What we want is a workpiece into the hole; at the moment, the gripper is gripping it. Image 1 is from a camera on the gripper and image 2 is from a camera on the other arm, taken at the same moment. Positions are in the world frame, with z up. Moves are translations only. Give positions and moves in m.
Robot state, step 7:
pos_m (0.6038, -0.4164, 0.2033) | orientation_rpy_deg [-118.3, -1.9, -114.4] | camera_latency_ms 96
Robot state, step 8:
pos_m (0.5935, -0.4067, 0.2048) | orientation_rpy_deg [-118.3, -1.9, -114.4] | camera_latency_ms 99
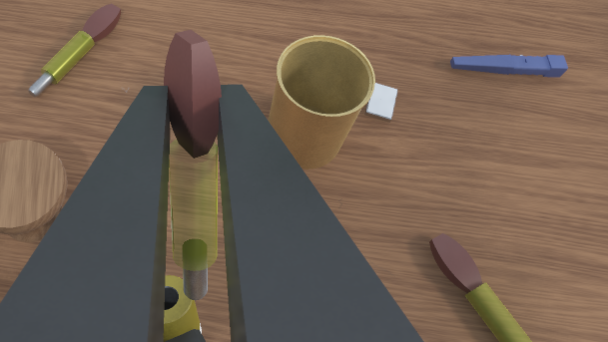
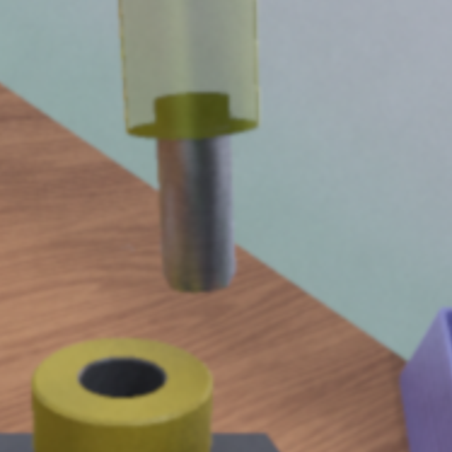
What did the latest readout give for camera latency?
99 ms

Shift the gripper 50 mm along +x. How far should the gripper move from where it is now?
(0.0500, 0.0000, 0.0000)

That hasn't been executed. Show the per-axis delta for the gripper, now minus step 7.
(-0.0103, 0.0097, 0.0015)
